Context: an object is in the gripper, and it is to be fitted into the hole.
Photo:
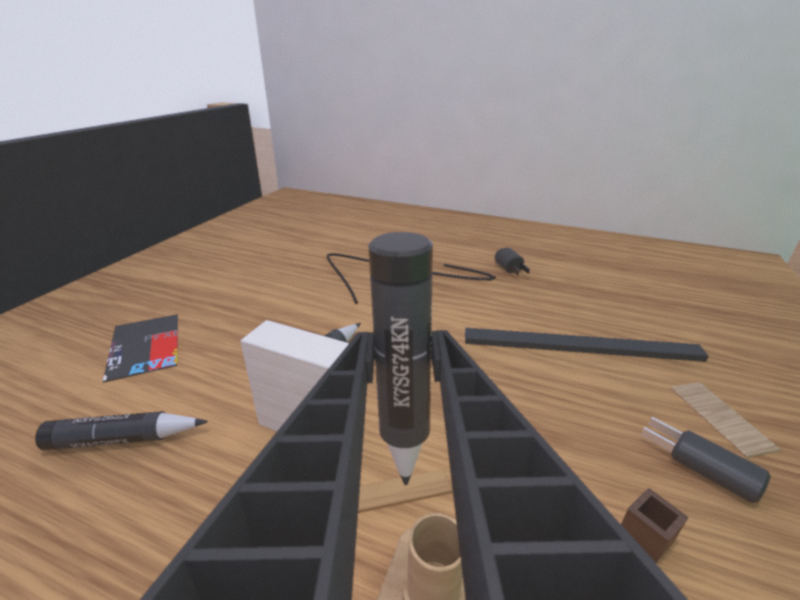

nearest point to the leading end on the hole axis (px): [442, 495]

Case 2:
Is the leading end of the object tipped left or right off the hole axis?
right

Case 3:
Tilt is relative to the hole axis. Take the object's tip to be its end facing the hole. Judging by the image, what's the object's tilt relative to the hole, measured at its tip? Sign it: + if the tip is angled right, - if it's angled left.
2°
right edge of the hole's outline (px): [464, 542]
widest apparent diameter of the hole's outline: 54 px
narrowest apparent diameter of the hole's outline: 49 px
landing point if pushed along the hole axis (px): [404, 528]
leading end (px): [405, 483]
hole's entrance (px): [438, 540]

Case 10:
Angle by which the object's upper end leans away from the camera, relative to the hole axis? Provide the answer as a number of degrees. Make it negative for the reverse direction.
3
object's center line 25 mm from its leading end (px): [404, 434]

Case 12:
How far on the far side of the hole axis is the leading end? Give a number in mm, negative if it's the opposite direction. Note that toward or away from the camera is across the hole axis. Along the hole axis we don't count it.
3.5
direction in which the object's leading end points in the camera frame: [0.02, 0.89, 0.46]
